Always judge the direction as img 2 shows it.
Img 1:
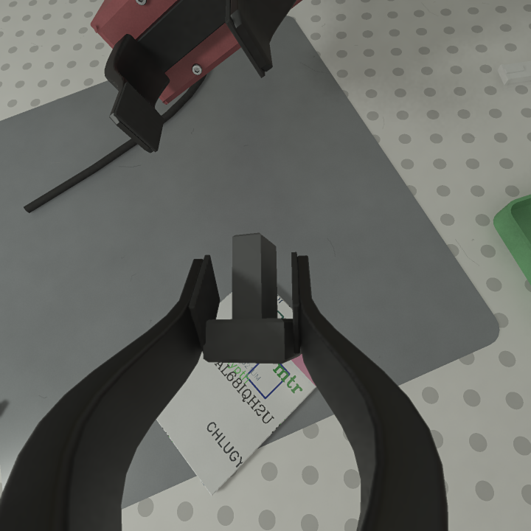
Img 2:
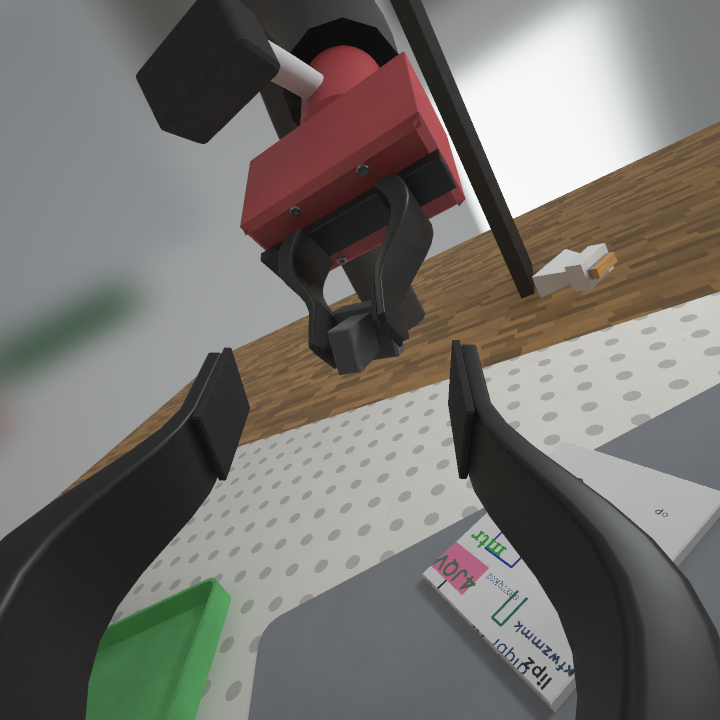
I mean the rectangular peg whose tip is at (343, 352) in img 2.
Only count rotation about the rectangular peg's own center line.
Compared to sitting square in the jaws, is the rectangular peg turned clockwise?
Yes
